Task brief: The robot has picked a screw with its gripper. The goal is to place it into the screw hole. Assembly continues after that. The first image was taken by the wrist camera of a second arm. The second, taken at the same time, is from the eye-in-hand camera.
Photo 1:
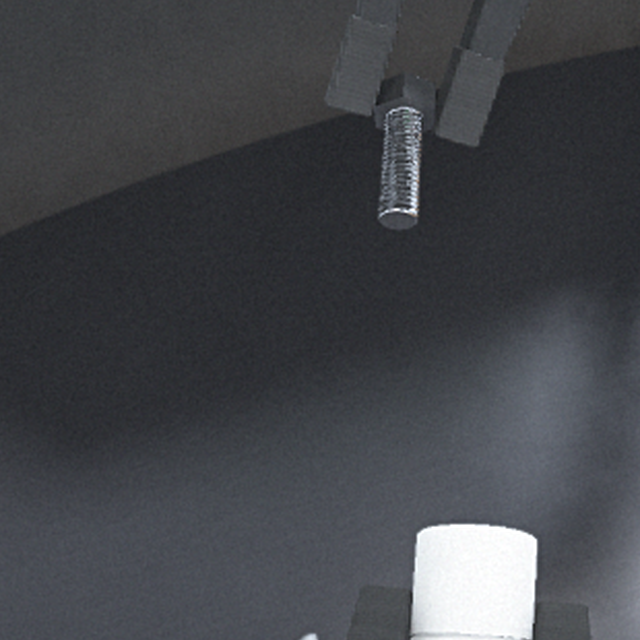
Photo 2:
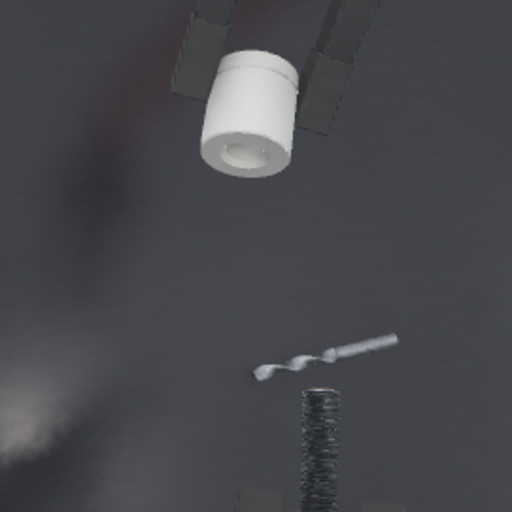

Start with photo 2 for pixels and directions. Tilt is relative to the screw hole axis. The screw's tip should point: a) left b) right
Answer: b

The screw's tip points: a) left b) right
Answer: a

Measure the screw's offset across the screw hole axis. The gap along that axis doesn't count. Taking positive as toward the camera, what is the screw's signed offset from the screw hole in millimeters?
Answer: +8.4 mm

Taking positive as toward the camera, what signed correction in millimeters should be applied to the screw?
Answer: -8.4 mm

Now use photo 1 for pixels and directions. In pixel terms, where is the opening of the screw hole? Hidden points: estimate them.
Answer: (477, 537)

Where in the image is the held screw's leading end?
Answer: (397, 220)

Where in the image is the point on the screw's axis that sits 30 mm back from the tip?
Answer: (405, 100)

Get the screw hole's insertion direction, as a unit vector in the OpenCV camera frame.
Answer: [-0.07, 0.95, -0.30]

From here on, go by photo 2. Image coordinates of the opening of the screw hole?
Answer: (244, 156)

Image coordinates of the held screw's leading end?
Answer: (321, 392)

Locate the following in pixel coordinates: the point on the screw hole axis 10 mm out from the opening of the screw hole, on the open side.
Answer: (240, 192)

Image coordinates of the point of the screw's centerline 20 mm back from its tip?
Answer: (319, 490)

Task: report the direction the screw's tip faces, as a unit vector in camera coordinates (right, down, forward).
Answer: [0.02, -0.95, 0.31]

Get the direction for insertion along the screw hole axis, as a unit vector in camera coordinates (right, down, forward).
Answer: [0.07, -0.96, 0.27]

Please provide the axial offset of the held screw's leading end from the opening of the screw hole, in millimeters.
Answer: 58.1 mm

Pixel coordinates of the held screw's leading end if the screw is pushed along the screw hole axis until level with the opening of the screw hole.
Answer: (338, 146)

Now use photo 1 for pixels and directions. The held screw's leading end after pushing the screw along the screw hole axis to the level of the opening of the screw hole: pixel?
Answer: (368, 513)
